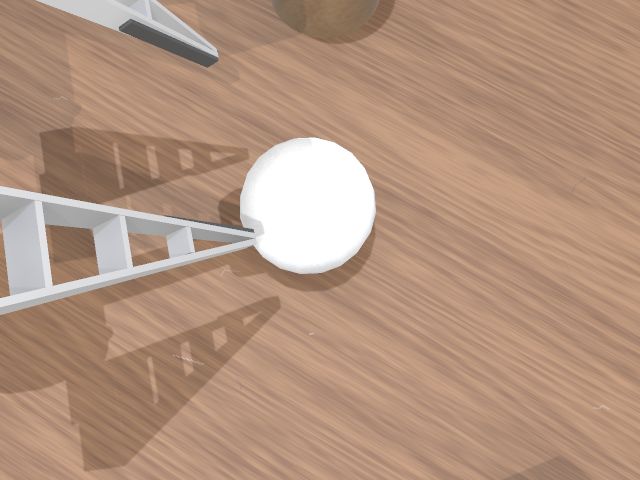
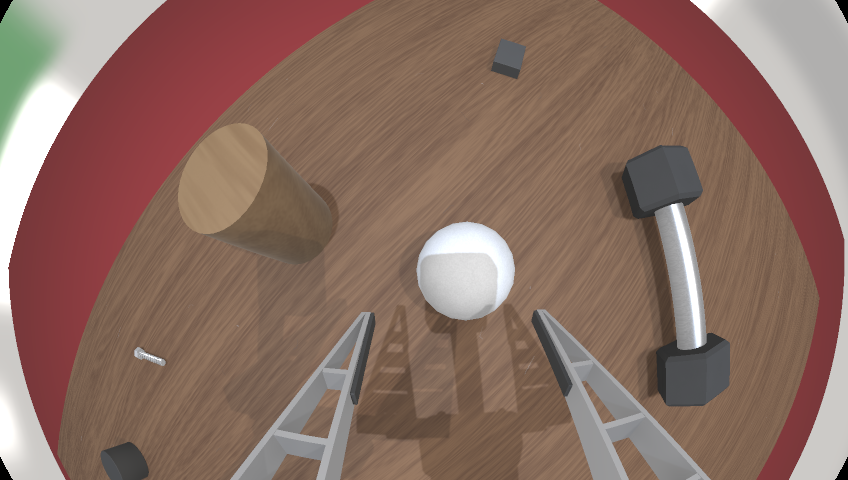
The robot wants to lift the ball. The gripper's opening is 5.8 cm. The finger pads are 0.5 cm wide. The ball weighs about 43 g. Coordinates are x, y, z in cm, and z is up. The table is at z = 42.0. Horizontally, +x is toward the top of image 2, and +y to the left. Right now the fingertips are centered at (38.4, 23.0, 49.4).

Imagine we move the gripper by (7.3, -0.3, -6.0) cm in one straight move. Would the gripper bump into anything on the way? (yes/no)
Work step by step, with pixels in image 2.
Path of the gripper's tip: (455, 318) to (449, 189)
Height above the table: 7.4 cm to 1.4 cm
Nothing is in the way.
Answer: no

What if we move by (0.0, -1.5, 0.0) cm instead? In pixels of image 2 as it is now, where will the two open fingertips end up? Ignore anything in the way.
(416, 318) and (567, 312)

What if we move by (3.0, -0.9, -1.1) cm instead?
(404, 241) and (540, 241)

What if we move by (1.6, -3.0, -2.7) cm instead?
(451, 280) and (568, 277)

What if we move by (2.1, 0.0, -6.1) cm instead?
(394, 275) and (495, 275)
